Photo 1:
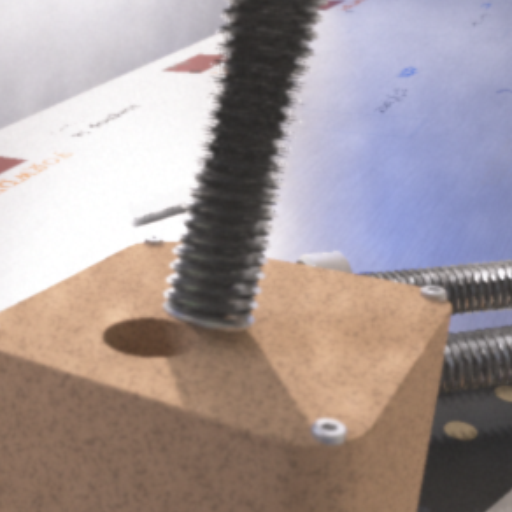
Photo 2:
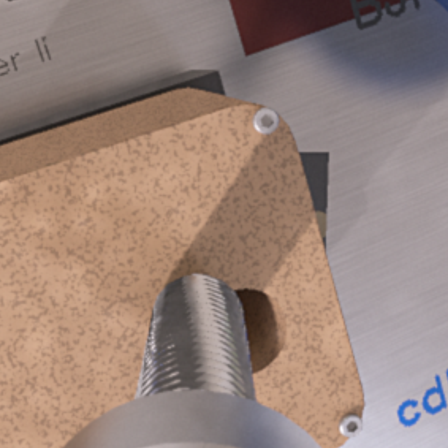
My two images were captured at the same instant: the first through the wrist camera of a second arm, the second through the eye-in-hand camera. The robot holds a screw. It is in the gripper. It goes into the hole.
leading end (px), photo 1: [206, 318]
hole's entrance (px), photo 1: [150, 336]
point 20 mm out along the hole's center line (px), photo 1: [153, 247]
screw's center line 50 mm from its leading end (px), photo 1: [258, 78]
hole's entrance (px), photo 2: [243, 332]
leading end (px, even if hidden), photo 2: [197, 316]
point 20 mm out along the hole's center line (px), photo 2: [269, 366]
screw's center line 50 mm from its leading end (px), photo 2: [195, 417]
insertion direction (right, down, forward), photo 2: [-0.21, -0.16, 0.96]
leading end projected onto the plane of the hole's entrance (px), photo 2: [194, 312]
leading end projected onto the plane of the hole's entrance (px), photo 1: [205, 331]
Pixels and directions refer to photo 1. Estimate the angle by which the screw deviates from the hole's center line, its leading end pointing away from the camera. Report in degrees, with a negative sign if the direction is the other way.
-9
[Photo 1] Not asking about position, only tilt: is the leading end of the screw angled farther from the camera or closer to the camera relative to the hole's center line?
closer
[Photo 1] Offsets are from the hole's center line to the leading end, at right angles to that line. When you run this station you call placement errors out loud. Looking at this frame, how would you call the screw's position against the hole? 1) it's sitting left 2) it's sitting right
2
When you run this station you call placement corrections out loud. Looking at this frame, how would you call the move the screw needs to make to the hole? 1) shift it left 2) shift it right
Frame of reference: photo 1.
1
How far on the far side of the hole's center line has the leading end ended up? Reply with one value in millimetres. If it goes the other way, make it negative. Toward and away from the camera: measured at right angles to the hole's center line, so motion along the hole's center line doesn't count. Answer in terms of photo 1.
4
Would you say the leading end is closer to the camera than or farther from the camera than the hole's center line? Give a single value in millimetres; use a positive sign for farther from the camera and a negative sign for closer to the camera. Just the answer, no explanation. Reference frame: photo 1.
4
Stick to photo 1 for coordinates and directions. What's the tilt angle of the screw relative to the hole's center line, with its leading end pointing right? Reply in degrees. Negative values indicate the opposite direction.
-9
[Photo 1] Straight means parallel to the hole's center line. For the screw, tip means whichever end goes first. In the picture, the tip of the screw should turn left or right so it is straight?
right
